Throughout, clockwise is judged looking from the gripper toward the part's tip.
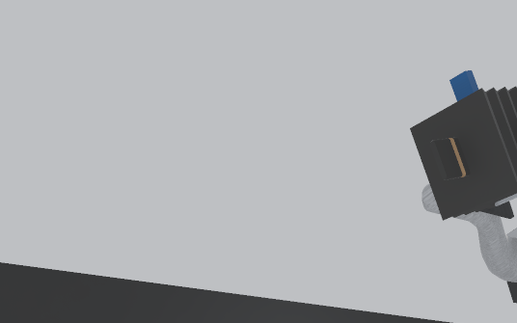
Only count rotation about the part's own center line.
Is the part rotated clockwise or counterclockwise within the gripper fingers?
counterclockwise

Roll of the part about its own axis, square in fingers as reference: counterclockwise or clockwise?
counterclockwise

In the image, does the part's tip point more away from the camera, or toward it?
toward
